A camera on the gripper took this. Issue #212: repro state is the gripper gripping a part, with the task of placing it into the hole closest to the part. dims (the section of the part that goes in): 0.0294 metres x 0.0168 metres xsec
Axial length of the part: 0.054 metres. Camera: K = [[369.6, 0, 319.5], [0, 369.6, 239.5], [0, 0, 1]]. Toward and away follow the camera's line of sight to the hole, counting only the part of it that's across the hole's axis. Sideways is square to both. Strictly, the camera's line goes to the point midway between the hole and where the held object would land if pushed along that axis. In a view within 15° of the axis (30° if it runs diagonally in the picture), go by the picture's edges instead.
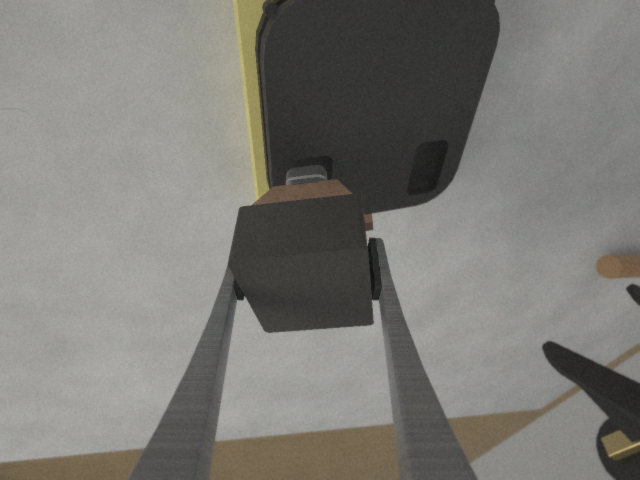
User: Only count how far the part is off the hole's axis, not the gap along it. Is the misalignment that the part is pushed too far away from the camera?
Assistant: No

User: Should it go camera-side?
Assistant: No.

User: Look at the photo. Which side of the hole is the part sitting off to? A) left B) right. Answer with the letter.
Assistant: A

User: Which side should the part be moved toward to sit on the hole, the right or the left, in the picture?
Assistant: right

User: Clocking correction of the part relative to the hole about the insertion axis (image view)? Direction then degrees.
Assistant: CW 10.7 deg

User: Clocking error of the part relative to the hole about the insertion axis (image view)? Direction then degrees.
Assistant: CCW 10.7 deg

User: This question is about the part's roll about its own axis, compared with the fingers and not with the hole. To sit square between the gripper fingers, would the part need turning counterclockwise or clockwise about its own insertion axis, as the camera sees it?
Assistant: Clockwise

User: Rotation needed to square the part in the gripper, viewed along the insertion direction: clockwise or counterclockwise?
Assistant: Clockwise

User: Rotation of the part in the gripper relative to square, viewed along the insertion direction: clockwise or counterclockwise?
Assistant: Counterclockwise

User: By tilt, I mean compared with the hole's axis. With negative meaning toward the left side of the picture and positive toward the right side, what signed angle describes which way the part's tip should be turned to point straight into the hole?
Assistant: -17.4°

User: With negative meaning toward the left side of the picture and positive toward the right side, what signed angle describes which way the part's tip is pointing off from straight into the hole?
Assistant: +17.4°

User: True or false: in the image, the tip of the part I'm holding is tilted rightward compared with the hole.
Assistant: True
